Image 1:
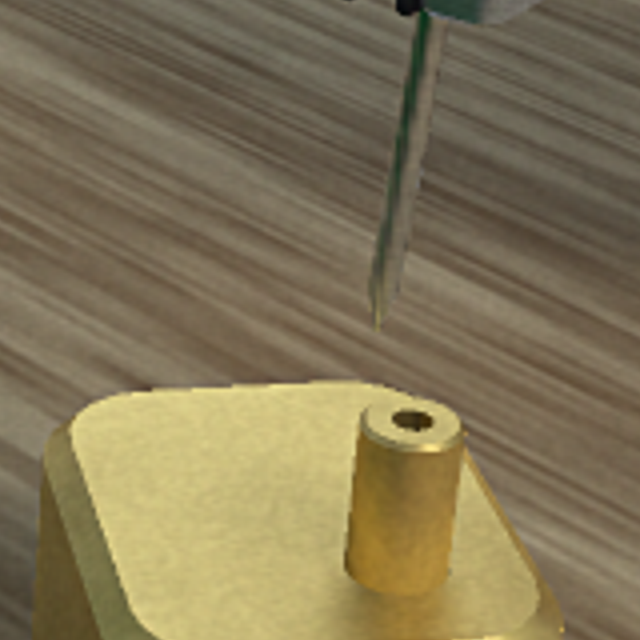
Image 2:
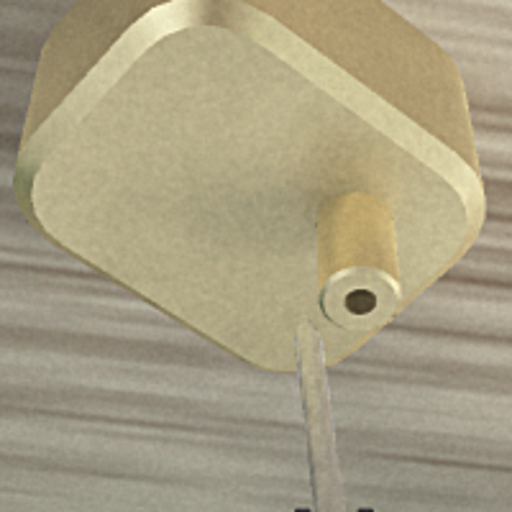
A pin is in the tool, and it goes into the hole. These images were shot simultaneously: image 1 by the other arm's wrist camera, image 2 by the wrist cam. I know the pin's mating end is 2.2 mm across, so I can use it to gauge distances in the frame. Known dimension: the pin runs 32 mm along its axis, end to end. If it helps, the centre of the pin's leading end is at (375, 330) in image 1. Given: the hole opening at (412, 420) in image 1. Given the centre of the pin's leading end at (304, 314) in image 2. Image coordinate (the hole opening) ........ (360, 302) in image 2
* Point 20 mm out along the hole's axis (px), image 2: (372, 472)
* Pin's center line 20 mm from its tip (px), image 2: (327, 489)

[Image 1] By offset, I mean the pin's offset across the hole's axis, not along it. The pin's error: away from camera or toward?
Away from the camera.

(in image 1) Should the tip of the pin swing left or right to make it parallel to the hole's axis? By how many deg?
Right, 4°

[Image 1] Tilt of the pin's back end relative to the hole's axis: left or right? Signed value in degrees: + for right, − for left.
4
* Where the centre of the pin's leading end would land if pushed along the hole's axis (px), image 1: (369, 384)
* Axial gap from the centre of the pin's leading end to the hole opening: 4.1 mm
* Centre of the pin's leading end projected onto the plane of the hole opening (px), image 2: (304, 283)

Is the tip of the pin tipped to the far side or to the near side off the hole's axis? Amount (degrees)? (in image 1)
Far side, 1°

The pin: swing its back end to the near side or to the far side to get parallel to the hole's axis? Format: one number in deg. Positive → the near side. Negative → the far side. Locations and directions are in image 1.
-1
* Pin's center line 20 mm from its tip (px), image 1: (425, 53)
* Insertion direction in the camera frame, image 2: [-0.03, -0.58, 0.81]
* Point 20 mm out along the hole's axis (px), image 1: (444, 139)

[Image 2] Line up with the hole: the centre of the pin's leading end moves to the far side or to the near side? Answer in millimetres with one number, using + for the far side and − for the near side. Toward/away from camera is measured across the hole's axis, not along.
2.3

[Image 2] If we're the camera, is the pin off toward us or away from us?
toward us
